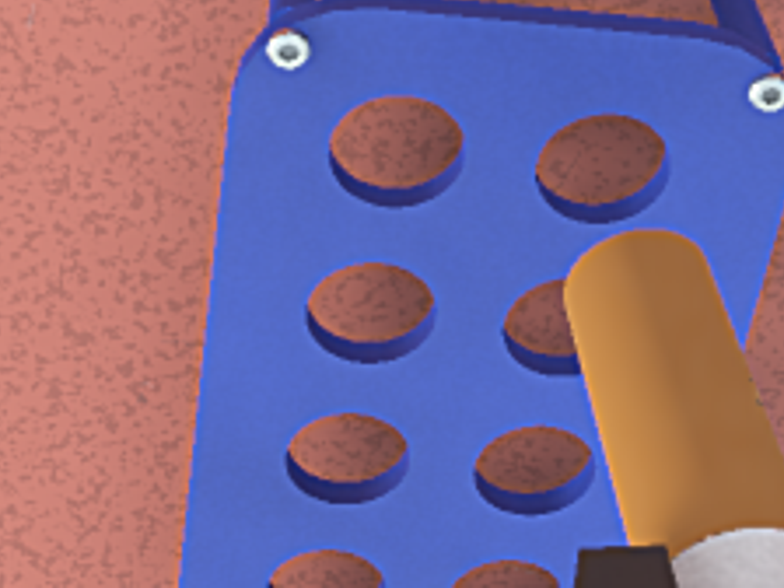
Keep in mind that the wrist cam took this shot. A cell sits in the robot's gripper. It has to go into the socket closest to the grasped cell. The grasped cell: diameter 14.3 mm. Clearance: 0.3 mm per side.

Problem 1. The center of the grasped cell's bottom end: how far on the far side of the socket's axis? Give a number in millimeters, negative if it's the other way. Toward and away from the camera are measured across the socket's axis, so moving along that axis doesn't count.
-3.7
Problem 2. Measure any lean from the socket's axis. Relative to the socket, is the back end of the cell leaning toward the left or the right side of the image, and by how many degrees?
Toward the right side, 4 degrees
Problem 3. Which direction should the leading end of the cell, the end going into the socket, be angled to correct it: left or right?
right
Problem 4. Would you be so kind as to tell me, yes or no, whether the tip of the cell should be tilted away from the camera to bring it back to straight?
Yes
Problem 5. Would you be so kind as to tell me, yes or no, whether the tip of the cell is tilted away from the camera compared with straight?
No
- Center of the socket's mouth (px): (603, 169)
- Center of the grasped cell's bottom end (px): (635, 281)
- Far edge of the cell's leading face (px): (646, 332)
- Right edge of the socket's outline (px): (670, 155)
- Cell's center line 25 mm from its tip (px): (711, 513)
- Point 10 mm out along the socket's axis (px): (617, 232)
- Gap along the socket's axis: 21.2 mm
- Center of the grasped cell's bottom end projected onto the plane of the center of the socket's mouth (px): (603, 142)
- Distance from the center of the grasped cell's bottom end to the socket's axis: 3.8 mm
